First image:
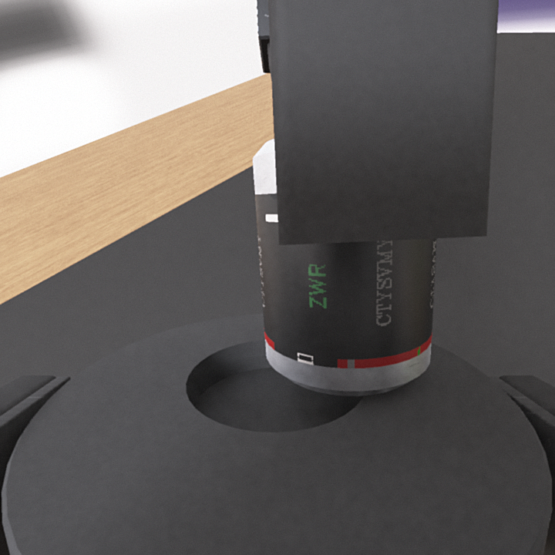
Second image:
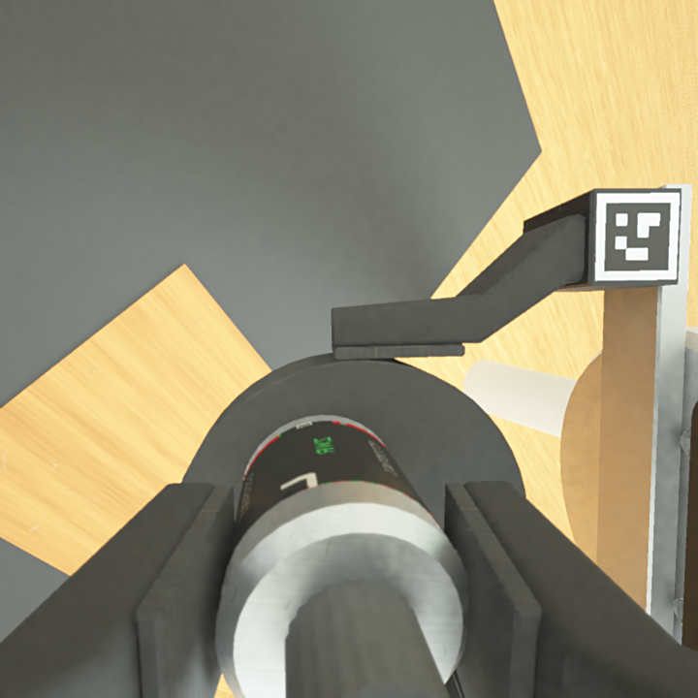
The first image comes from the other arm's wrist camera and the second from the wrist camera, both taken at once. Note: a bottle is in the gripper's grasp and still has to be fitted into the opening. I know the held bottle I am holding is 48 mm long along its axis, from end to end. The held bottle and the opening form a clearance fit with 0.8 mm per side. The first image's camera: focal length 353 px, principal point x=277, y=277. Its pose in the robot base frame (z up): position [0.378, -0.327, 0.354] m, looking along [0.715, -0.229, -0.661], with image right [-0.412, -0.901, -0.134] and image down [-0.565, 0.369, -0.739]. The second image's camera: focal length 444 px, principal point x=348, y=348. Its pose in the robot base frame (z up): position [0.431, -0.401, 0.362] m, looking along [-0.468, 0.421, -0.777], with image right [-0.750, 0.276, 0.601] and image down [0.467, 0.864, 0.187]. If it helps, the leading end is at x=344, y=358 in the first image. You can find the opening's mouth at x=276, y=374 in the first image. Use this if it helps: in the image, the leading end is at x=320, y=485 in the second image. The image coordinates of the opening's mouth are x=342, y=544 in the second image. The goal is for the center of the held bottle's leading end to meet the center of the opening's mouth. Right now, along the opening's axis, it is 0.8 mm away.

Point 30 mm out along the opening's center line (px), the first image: x=272, y=188
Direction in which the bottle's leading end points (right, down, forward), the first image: [0.06, 0.97, 0.23]
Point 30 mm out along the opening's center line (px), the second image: x=376, y=676
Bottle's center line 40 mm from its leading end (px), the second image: x=359, y=672
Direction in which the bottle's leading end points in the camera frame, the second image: [-0.15, -0.13, 0.98]
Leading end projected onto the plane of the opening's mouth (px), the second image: x=320, y=484
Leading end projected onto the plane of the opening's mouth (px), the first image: x=344, y=362

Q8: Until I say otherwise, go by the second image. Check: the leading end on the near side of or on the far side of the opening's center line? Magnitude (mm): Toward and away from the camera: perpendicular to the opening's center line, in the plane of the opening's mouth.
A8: Near side, 13 mm

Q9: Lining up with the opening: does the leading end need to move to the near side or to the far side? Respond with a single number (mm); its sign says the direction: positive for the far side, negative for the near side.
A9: 13

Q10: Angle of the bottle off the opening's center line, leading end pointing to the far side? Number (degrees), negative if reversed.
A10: -2

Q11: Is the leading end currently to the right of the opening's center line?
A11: No
